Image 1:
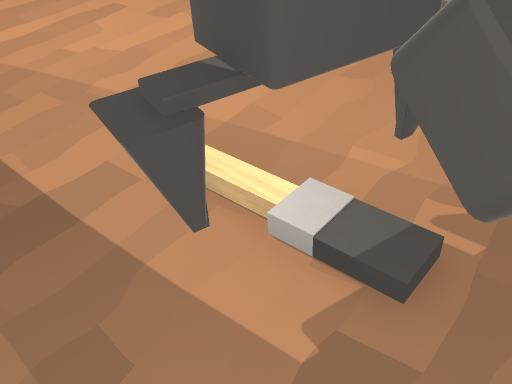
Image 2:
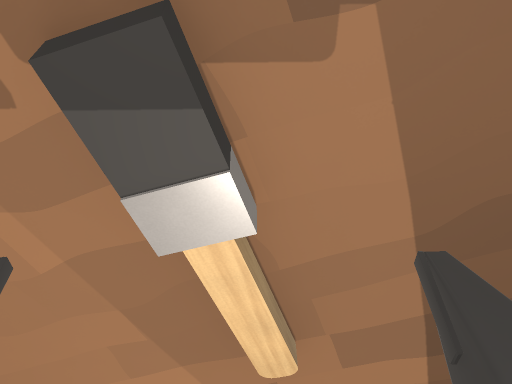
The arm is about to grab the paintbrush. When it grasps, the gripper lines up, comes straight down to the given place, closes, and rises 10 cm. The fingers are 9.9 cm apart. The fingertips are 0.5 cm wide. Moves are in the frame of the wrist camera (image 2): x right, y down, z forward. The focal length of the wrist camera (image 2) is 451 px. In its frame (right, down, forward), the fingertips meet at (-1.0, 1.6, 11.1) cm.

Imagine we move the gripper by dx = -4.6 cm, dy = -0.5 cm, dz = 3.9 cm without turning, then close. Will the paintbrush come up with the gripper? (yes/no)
no

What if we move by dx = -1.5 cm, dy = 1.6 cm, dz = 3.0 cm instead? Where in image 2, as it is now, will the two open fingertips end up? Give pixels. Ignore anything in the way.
(14, 298) and (332, 294)

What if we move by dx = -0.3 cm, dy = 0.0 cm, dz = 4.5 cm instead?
(71, 241) and (359, 237)
